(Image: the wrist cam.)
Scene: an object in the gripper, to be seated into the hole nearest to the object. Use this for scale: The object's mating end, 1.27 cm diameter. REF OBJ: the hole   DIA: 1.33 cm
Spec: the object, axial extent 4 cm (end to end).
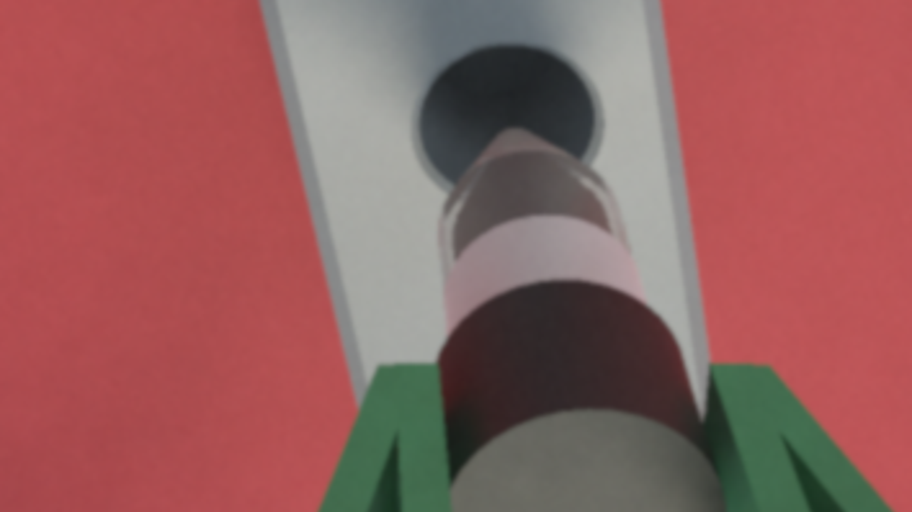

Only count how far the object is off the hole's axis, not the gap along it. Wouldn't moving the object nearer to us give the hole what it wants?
Yes
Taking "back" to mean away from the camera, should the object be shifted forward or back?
forward
